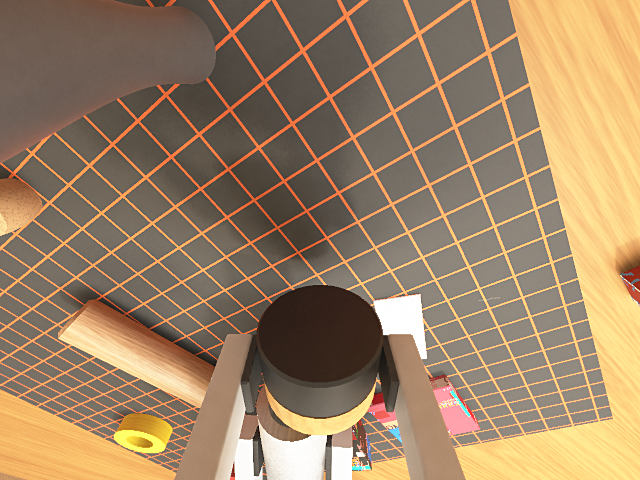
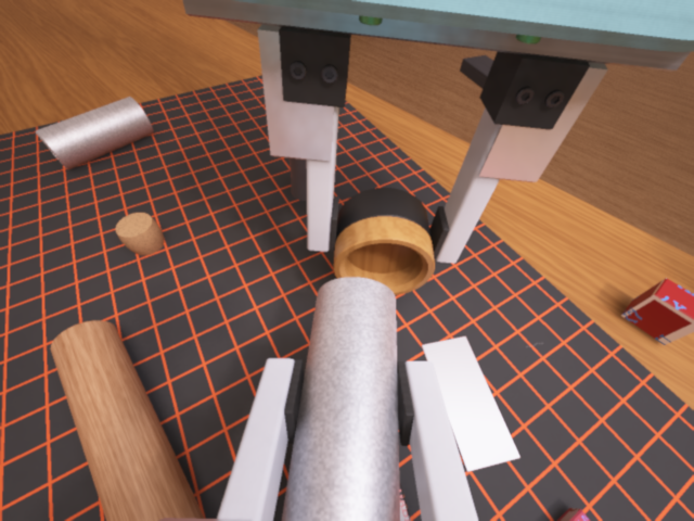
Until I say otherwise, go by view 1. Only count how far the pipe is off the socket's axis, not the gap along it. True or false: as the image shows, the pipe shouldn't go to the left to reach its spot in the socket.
True
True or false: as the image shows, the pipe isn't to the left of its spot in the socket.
False
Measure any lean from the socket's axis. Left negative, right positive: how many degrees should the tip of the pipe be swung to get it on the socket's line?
-2°
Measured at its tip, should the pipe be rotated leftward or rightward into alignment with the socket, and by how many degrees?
Leftward, 2°
